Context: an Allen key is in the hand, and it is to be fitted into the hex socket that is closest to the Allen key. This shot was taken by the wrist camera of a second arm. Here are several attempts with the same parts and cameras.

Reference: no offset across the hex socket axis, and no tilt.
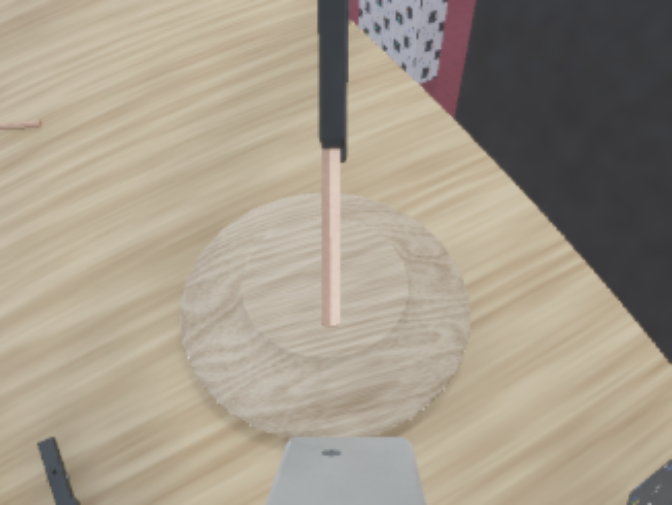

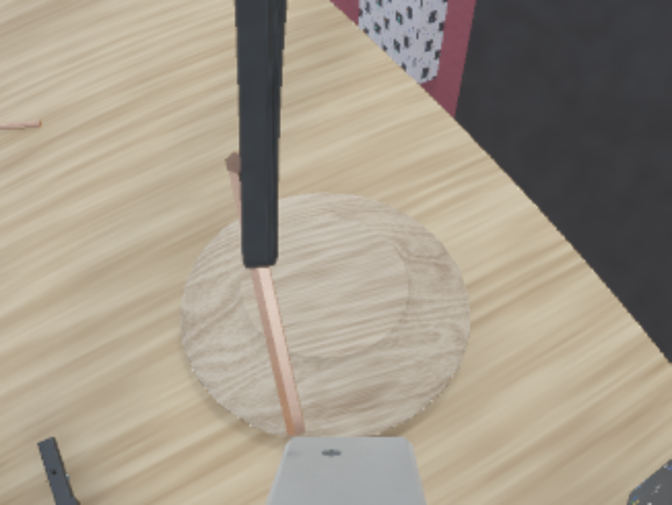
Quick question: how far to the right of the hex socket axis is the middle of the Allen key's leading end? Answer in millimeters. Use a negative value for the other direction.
-7

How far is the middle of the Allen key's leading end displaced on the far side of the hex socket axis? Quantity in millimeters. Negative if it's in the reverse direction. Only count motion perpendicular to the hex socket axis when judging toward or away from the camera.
-1

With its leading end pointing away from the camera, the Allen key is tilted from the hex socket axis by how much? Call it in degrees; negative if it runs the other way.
7

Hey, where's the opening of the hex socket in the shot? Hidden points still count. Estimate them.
[331, 452]

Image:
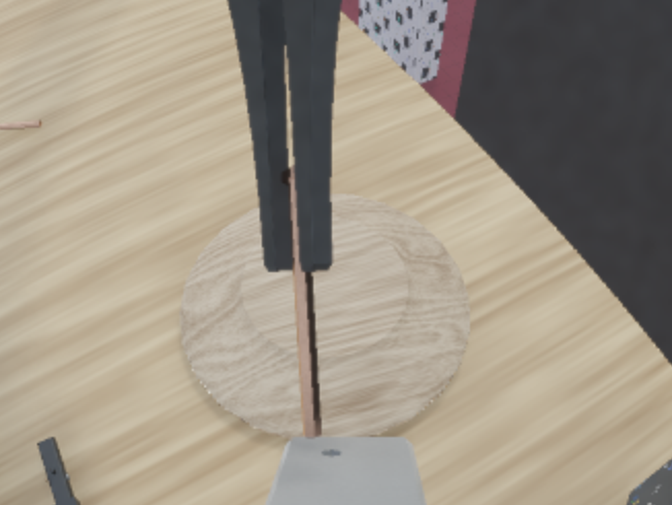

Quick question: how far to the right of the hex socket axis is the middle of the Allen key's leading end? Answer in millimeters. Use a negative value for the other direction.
-4

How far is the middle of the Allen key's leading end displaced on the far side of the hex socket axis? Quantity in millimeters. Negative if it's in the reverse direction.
4

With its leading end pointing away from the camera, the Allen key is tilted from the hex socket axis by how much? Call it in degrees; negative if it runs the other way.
-1

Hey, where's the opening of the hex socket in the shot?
[331, 452]

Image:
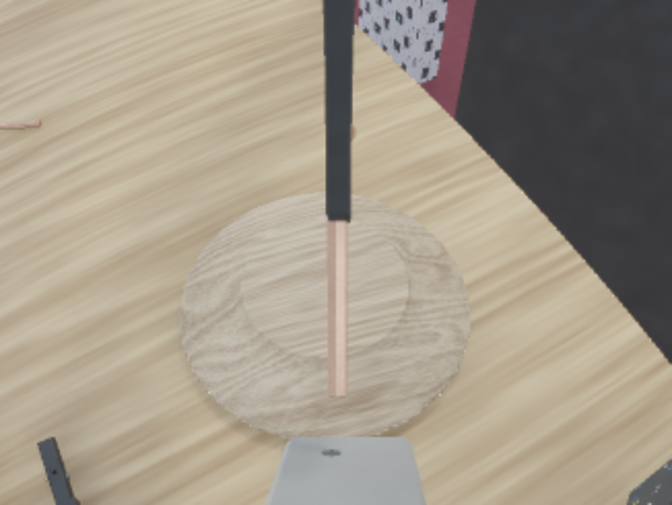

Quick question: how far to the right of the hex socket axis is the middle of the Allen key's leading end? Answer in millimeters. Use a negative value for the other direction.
1

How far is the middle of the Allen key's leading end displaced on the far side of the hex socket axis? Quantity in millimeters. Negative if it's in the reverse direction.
0

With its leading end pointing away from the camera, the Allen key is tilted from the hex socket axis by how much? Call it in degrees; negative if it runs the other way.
0

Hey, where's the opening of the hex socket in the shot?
[331, 452]

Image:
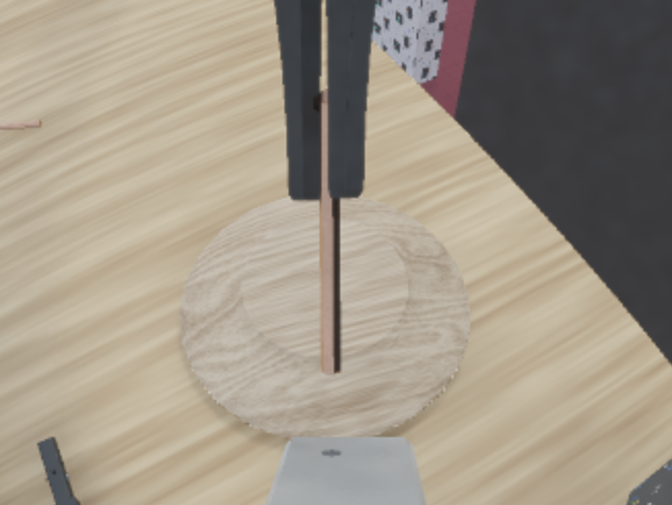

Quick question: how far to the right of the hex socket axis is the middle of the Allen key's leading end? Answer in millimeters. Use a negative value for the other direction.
0

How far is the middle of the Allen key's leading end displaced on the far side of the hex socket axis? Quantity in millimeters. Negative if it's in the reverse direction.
0

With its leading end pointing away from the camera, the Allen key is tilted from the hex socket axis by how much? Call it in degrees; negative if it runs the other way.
0

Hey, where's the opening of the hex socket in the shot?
[331, 452]
